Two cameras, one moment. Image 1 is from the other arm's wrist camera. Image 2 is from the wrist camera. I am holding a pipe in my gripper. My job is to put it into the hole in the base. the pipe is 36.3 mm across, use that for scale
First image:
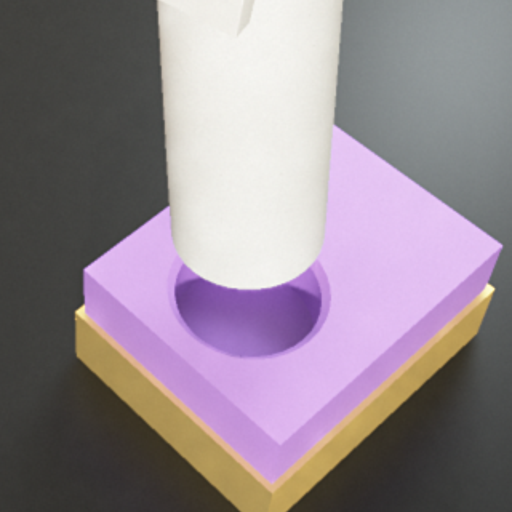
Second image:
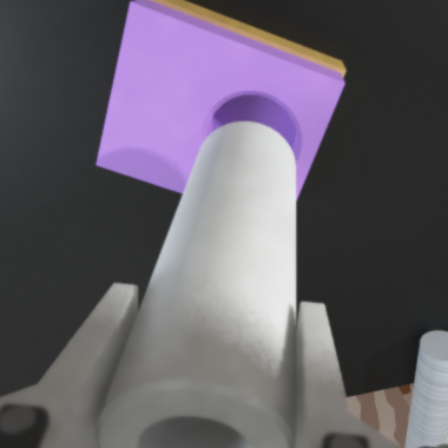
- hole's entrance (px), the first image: (248, 289)
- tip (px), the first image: (247, 228)
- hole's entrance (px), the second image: (251, 141)
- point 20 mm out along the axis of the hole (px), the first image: (255, 241)
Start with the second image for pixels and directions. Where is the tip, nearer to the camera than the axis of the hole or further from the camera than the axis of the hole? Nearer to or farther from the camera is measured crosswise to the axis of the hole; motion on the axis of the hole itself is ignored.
further
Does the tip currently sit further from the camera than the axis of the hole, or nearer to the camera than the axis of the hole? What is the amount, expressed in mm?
further, 2.7 mm
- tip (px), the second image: (246, 168)
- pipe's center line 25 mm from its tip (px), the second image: (240, 202)
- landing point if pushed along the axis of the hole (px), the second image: (250, 147)
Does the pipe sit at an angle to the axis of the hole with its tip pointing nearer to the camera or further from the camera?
nearer
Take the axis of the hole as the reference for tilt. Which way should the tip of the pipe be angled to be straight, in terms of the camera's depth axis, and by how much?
Away from the camera, 5°
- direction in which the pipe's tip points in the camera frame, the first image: [0.10, 0.68, 0.73]
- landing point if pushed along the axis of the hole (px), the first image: (239, 284)
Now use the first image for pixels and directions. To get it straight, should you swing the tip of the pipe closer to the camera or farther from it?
farther
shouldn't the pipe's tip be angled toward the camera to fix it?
no
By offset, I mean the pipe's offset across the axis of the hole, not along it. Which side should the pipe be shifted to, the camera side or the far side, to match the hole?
The camera side, 1.1 mm.
